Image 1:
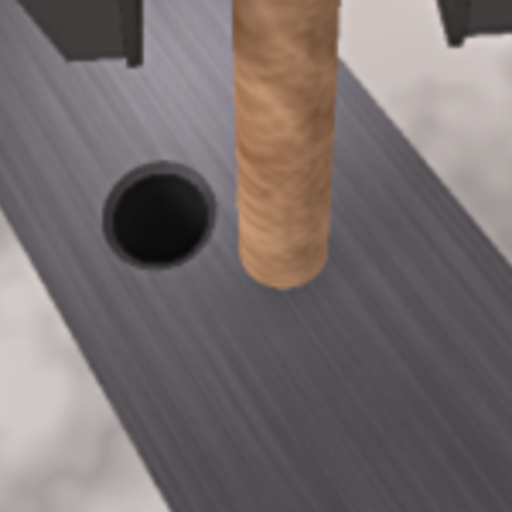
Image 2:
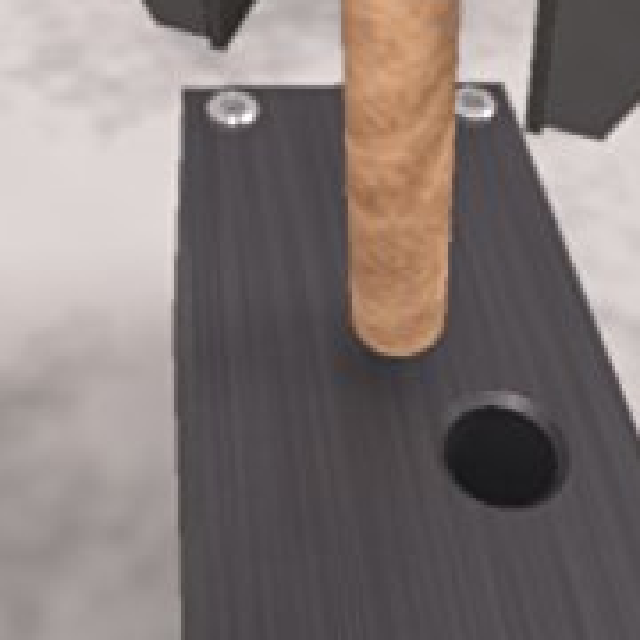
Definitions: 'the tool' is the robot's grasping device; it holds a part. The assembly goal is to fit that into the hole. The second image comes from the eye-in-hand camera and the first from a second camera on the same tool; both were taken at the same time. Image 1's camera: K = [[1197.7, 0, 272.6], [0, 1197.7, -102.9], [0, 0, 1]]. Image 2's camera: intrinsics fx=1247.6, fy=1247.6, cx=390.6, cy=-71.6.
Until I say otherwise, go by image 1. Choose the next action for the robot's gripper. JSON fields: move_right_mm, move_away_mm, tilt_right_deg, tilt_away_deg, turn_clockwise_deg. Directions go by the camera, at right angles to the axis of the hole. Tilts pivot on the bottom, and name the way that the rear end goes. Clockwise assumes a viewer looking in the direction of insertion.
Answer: {"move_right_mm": -11.5, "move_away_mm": 8.2, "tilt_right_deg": -5, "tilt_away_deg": -10, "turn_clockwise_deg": 0}
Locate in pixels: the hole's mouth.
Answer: [159, 214]
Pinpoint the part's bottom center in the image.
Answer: [283, 252]
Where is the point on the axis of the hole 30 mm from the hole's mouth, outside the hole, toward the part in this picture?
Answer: [117, 66]
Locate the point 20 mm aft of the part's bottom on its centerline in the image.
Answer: [284, 121]
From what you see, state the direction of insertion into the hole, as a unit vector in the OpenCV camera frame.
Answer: [0.04, 0.62, 0.78]
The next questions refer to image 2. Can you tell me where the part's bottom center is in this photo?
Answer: [398, 317]
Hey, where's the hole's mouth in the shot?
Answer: [502, 447]
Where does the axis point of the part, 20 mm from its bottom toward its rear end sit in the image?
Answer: [399, 181]
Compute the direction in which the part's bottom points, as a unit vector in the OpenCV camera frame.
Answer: [0.00, 0.76, 0.65]
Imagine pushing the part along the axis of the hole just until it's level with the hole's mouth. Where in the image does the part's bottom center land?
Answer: [394, 343]
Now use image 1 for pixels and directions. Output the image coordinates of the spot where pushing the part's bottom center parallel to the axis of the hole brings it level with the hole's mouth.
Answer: [284, 266]
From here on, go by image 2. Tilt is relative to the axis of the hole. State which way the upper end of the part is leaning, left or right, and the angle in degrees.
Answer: Left, 5 degrees
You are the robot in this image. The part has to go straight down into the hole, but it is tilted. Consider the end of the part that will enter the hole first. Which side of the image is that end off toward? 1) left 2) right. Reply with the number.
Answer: 2
